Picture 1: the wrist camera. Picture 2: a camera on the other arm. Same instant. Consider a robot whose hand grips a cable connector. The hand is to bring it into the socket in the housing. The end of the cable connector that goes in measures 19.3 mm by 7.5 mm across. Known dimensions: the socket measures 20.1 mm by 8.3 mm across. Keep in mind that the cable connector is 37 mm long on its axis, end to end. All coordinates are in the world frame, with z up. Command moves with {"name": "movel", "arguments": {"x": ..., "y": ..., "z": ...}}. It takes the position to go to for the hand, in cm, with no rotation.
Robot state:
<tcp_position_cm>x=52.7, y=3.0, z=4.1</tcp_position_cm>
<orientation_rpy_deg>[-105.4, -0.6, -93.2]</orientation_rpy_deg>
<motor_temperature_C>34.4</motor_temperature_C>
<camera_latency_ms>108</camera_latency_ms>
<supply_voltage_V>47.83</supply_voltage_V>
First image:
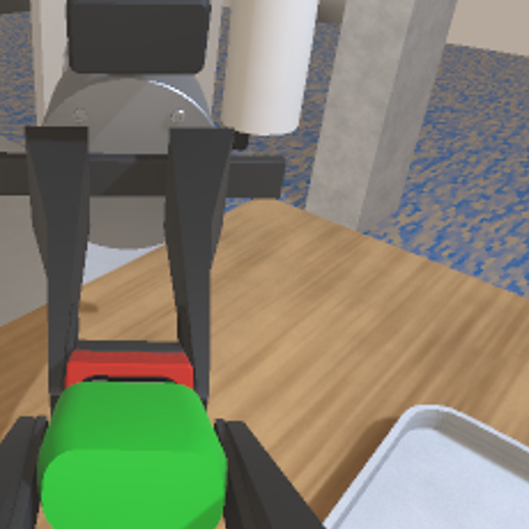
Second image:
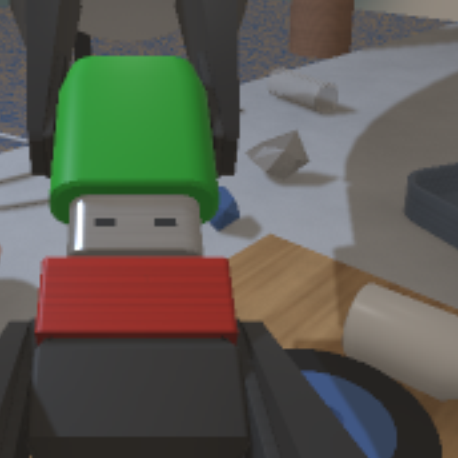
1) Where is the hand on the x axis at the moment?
52.7 cm
